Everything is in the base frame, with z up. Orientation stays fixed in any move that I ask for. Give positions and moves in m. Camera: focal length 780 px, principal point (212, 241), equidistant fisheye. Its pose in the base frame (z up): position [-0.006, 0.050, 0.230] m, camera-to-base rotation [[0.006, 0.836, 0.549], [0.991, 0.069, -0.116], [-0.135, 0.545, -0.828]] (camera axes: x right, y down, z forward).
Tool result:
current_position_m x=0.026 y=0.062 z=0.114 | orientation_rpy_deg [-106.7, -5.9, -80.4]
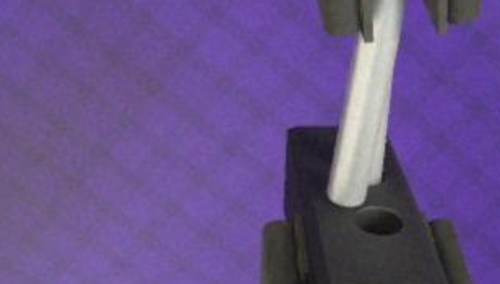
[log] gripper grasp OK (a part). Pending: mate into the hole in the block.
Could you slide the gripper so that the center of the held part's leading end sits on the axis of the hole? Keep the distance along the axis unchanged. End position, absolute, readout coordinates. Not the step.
x=0.026 y=0.068 z=0.120
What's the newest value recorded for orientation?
[-106.7, -5.9, -80.4]
